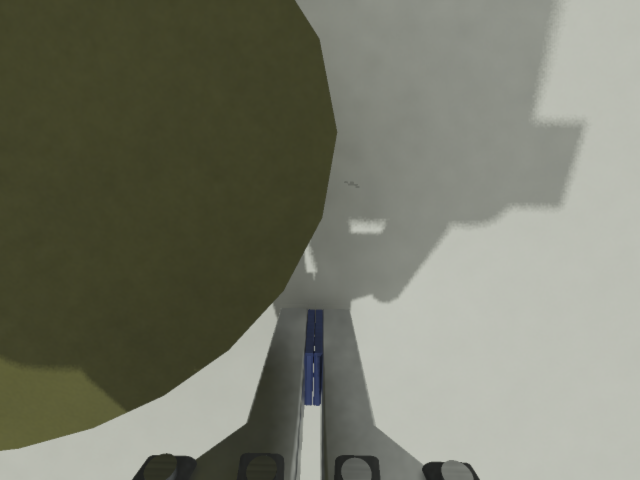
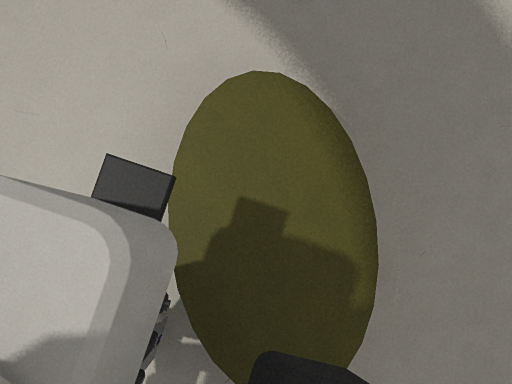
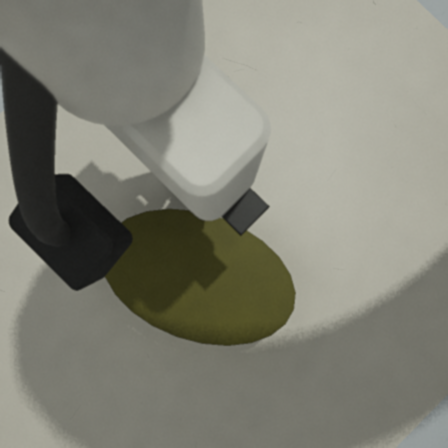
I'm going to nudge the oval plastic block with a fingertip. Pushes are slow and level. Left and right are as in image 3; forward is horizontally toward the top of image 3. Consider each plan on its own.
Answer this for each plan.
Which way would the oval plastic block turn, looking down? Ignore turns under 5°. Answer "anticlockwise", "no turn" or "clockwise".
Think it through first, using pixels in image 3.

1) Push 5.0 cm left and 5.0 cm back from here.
Center of mass: [199, 275]
Path: [182, 182] to [116, 246]
Looking along the push, its line passes 6.1 cm right of the center of mass.
Pushing on the right turns it counterclockwise.
Answer: anticlockwise

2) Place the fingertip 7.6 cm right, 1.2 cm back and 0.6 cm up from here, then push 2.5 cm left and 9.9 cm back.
Center of mass: [199, 275]
Path: [282, 195] to [249, 329]
Looking along the push, its line passes 4.5 cm left of the center of mass.
Pushing on the left turns it clockwise.
Answer: clockwise

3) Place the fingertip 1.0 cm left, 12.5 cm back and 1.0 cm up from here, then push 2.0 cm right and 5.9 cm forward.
Center of mass: [199, 275]
Path: [165, 350] to [194, 267]
Looking along the push, its line passes 0.6 cm left of the center of mass.
Pushing on the left turns it clockwise.
Answer: clockwise

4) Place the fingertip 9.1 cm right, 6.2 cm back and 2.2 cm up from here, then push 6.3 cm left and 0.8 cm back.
Center of mass: [199, 275]
Path: [307, 262] to [218, 273]
The line of the push goes through the center of mass.
That leaves almost no lever to turn it.
Answer: no turn

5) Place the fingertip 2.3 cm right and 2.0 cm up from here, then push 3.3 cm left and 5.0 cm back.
Center of mass: [199, 275]
Path: [212, 176] to [165, 244]
Looking along the push, its line passes 3.2 cm right of the center of mass.
Pushing on the right turns it counterclockwise.
Answer: anticlockwise
